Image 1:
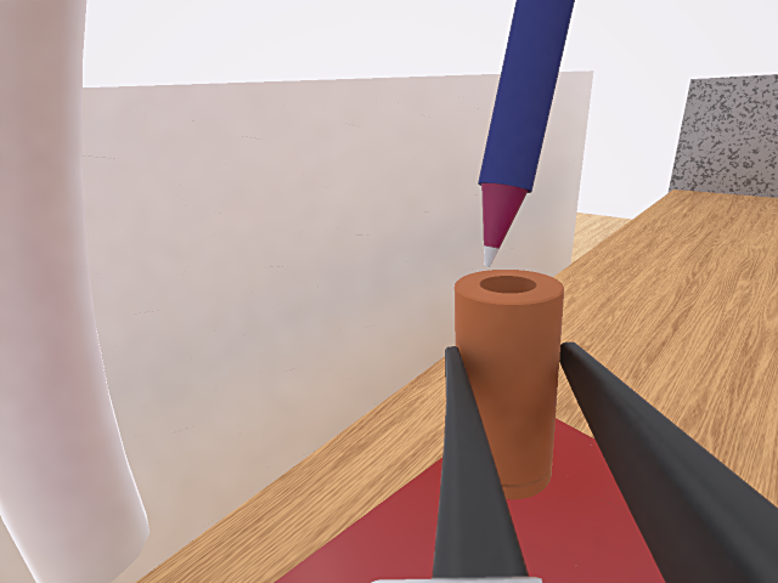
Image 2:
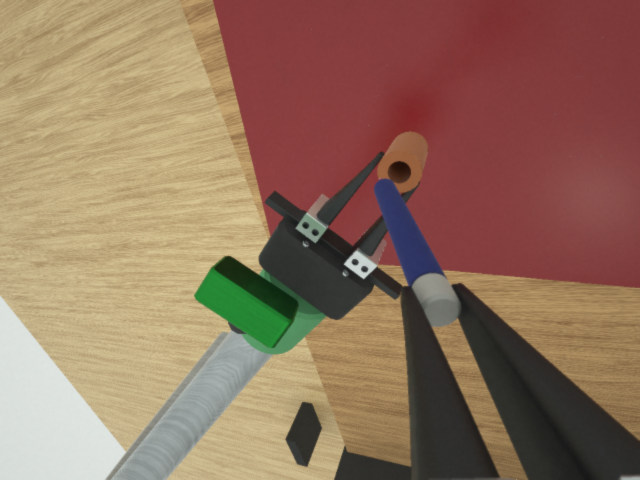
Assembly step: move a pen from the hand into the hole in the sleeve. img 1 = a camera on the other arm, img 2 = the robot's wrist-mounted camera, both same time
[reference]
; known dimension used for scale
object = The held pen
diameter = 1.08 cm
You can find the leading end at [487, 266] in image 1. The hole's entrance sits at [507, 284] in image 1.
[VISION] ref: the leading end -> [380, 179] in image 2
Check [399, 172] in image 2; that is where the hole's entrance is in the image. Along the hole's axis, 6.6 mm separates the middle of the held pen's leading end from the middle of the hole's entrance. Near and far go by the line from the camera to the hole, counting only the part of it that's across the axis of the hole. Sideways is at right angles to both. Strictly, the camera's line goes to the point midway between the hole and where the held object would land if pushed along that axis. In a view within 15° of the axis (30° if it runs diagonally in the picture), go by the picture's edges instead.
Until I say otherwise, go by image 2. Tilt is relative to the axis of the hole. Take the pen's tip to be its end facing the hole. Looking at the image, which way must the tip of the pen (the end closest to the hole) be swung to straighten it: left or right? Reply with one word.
right
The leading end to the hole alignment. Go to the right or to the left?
Right
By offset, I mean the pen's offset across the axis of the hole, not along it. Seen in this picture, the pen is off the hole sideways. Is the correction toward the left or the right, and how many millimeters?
Toward the right, 7 mm
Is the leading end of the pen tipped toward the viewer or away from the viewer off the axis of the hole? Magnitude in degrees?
8° away
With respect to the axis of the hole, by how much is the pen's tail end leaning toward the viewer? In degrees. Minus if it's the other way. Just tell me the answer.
8
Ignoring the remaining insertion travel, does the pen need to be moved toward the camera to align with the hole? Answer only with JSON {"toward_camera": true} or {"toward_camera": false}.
{"toward_camera": true}
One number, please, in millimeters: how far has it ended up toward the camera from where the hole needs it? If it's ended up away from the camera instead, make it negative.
-6 mm
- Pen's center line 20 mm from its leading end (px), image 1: [508, 168]
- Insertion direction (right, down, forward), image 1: [0.07, 0.95, 0.32]
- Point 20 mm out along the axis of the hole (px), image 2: [393, 184]
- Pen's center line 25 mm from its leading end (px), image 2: [387, 195]
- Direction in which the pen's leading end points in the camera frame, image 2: [0.03, -0.44, 0.90]
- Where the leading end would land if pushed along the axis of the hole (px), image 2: [382, 175]
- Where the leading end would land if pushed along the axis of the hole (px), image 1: [487, 296]
